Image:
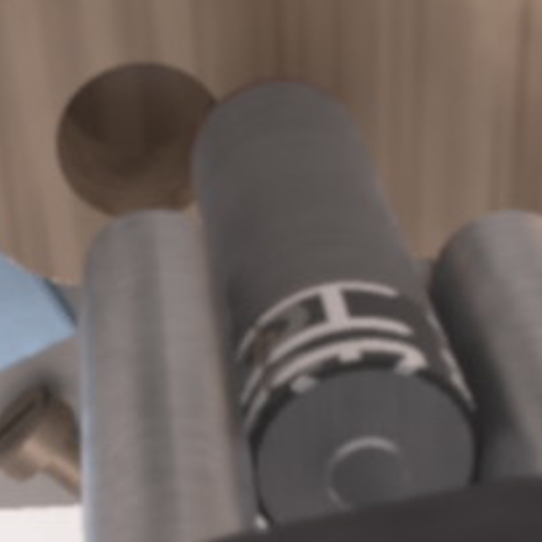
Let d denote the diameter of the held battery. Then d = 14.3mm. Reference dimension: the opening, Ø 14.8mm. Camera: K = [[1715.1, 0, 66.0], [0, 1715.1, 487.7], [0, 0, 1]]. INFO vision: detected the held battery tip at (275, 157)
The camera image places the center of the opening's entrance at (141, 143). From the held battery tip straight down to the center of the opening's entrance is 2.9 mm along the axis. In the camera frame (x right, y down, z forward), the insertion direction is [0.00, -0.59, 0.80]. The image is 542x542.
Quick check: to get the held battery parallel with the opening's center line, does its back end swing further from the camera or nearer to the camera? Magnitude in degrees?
further, 4°
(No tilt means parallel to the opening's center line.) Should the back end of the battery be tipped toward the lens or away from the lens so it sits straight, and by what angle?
Away from the lens, 4°
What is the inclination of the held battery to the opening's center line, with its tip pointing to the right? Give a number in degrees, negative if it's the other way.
-1
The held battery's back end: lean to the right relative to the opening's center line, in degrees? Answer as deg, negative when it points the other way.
1
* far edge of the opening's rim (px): (154, 220)
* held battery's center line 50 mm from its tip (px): (364, 466)
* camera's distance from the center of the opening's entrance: 15.0 cm
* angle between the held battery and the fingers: 4°
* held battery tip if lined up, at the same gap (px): (142, 158)
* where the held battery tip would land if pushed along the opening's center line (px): (271, 143)
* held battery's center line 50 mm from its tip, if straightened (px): (352, 519)
